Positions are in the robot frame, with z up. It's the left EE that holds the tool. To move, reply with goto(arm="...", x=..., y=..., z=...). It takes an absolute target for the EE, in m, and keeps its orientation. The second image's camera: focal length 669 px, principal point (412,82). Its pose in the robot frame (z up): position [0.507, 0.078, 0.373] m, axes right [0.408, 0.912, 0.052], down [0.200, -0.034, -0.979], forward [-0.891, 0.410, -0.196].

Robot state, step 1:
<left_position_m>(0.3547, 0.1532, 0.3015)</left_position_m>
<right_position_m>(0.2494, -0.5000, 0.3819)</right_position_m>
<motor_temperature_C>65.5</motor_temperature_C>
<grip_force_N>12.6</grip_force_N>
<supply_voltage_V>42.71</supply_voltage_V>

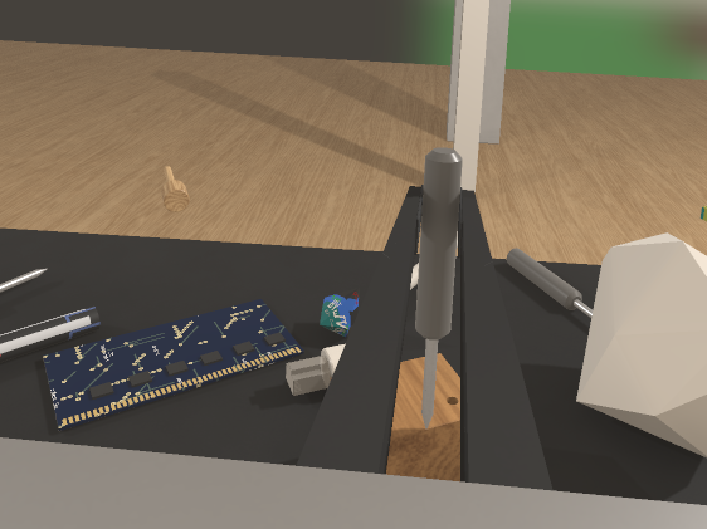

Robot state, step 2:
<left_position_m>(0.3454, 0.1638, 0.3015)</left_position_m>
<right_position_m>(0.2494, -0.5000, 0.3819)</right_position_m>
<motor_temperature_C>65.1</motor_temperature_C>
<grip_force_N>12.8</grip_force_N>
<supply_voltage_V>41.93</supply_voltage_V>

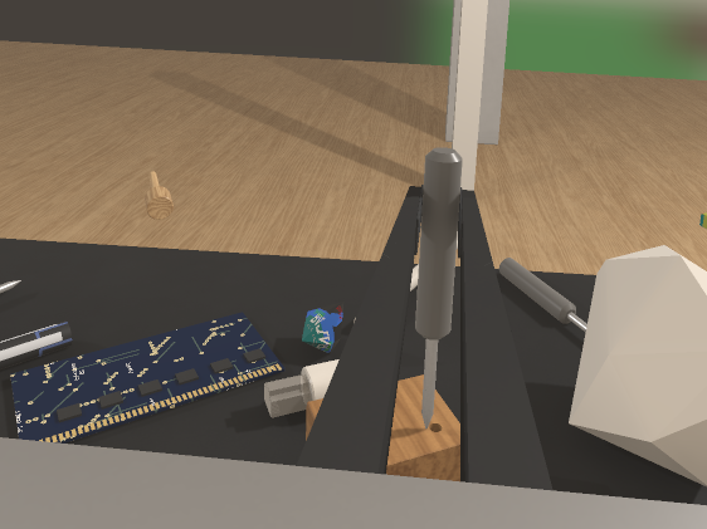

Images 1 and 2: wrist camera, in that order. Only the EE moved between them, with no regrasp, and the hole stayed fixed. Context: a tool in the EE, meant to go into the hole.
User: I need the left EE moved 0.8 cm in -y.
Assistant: goto(arm="left", x=0.3454, y=0.1558, z=0.3015)
